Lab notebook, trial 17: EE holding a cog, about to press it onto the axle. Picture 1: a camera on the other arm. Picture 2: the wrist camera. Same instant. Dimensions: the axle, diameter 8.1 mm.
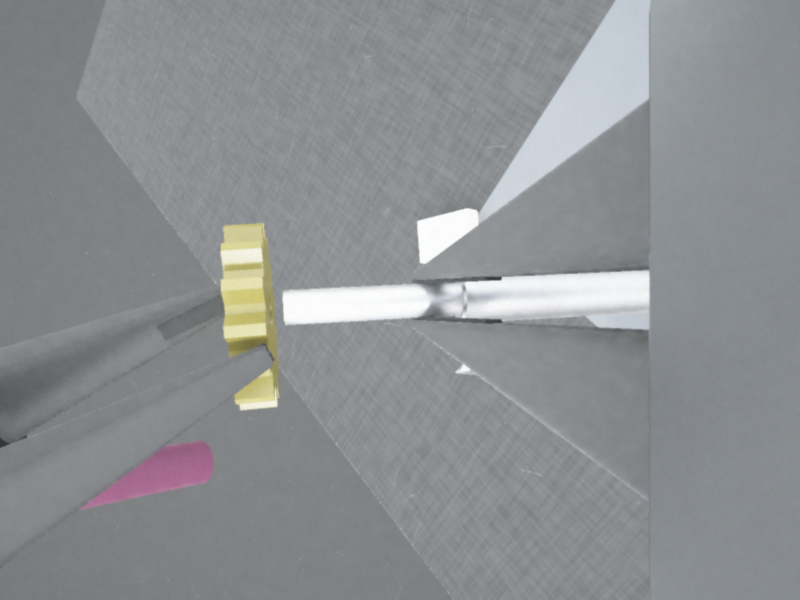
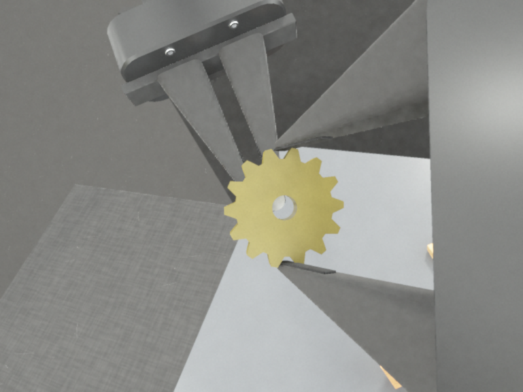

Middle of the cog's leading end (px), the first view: [270, 314]
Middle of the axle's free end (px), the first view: [284, 307]
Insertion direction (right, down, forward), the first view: [0.98, -0.05, 0.17]
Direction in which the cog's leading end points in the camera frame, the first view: [0.99, -0.08, 0.14]
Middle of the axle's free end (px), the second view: [274, 200]
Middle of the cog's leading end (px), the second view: [281, 206]
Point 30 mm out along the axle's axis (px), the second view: [281, 200]
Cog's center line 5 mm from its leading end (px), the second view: [283, 207]
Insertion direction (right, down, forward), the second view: [-0.04, 0.01, 1.00]
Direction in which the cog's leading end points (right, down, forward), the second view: [-0.07, -0.01, 1.00]
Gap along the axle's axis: 3.2 mm
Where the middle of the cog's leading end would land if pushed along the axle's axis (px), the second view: [281, 206]
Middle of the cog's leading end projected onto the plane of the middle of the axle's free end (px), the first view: [284, 313]

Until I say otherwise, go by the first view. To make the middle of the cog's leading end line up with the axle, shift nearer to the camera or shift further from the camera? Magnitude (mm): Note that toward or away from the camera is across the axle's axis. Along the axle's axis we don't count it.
3.3 mm nearer

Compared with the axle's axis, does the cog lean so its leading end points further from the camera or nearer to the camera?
Nearer

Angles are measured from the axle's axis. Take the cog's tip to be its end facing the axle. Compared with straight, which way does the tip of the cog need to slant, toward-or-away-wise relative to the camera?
Away from the camera

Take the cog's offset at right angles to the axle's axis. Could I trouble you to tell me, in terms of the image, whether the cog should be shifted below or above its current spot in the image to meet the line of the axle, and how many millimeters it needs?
Above, 1.3 mm

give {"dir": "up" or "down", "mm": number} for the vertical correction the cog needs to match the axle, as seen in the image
{"dir": "up", "mm": 1.3}

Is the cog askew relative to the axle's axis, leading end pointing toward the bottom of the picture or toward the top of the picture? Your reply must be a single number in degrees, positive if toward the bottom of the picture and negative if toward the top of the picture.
-1

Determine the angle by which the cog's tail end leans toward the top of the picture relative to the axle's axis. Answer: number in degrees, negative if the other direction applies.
-1

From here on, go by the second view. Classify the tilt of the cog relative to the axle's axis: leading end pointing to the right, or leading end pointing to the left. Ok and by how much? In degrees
2° left

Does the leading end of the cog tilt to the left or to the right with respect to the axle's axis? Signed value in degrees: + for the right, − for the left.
-2
